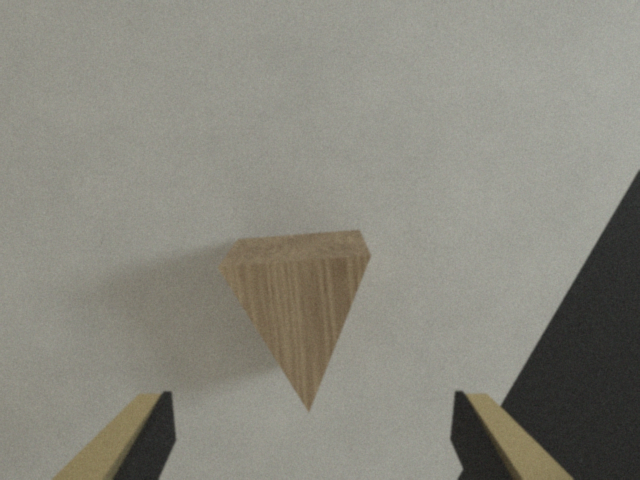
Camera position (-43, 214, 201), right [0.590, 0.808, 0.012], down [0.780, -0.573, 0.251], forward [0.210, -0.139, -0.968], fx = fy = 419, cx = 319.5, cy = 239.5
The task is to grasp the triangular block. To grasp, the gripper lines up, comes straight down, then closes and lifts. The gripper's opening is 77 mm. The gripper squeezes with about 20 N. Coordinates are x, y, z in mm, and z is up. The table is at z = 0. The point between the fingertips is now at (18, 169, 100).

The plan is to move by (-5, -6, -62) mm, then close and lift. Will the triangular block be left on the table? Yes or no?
No
